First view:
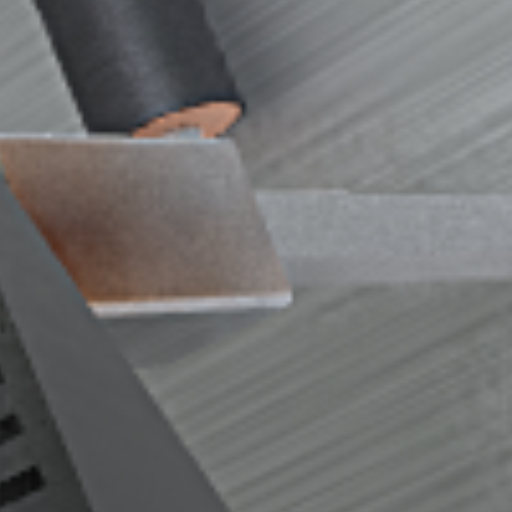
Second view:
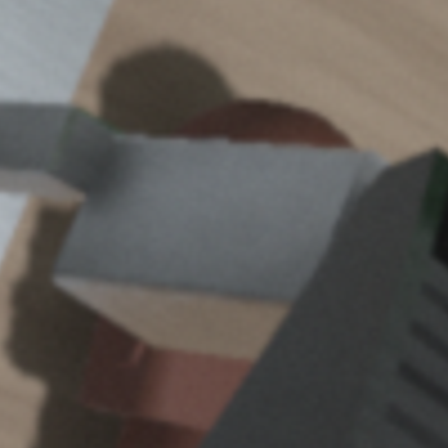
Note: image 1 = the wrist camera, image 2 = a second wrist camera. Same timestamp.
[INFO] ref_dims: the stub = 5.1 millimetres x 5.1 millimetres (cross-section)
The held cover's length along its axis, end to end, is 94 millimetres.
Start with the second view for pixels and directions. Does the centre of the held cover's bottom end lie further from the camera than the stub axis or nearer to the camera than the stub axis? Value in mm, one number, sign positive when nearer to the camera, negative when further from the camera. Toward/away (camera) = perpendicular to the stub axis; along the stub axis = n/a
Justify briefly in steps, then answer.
The second view: leading end at (135, 242), stub at (90, 153)
The first view: leading end at (196, 254), stub at (104, 244)
Let g be the gap along the axis, d the offset away from the second view's camera, and s the offset downward in the second view
s ≈ 5.6 mm
In the second view it looks 3.4 mm out along the axis: 0.64 g + 0.77 d - 0.02 s = 3.4
In the first view it looks -5.6 mm out along the axis: 0.58 g - 0.56 d - 0.59 s = -5.6
Solving: g = 0.2 mm, d = 4.4 mm
Final answer: -4.4
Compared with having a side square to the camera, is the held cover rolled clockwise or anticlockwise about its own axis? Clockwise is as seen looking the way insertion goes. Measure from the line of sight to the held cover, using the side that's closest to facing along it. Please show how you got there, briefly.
Across its leading end, its midline runs from (102, 314) to (166, 170)
Square to the camera, that would run from (126, 322) to (143, 161)
So it's rolled about 23° clockwise
Final answer: Clockwise
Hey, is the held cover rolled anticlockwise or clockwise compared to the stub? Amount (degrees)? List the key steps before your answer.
Across its leading end, its midline runs from (102, 314) to (166, 170)
Matched to the stub, that would run from (107, 317) to (162, 167)
So it's rolled about 5° clockwise
Final answer: 5 deg clockwise
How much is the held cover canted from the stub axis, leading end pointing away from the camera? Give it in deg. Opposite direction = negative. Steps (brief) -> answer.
Leading end at (135, 242)
10 mm back along its center line: (235, 252)
If it were straight, that would be at (236, 253)
The difference has a component of 1.0 px nearer to the camera
At about 11.28 px/mm, that's 1.0 / 11.28 = 0.1 mm
Its tail end leans asin(0.1 / 10) = 1° that way, so its leading end points further from the camera
Final answer: 1
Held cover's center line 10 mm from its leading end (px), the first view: (99, 256)
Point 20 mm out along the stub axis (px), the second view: (302, 169)
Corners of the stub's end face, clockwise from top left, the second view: (78, 109), (125, 137), (102, 197), (54, 171)
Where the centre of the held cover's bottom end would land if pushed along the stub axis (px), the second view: (132, 241)
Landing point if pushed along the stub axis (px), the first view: (198, 253)
